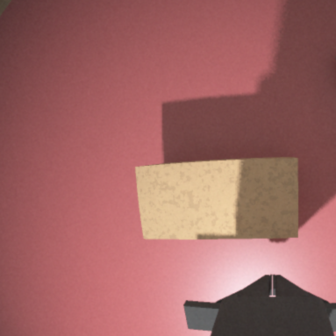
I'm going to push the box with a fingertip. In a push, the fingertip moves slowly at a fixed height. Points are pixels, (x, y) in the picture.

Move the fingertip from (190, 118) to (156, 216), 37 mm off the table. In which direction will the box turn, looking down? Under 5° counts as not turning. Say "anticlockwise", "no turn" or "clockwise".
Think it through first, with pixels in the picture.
In the picture, it goes mostly down.
The center of mass is at (220, 194). Projected to the push's height, it's at (215, 198).
The push's line passes left of the center of mass.
Pushing down, left of the center of mass, turns it counterclockwise.
Answer: anticlockwise
